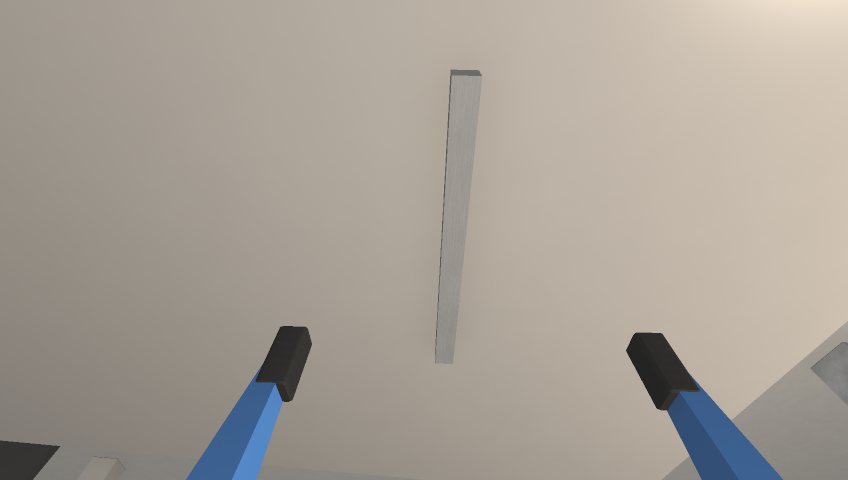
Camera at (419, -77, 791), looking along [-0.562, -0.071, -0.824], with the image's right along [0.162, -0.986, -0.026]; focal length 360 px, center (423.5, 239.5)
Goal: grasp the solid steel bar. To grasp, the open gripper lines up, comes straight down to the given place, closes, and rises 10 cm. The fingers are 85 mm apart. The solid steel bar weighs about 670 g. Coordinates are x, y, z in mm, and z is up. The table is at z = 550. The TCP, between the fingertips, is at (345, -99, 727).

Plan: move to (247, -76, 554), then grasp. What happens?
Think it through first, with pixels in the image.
Open fingertips: (344, 245) and (448, 246)
Their height above the table: 4 mm
Way in: a finger hits the solid steel bar at (450, 261).
Answer: A finger hits the solid steel bar on the way in.
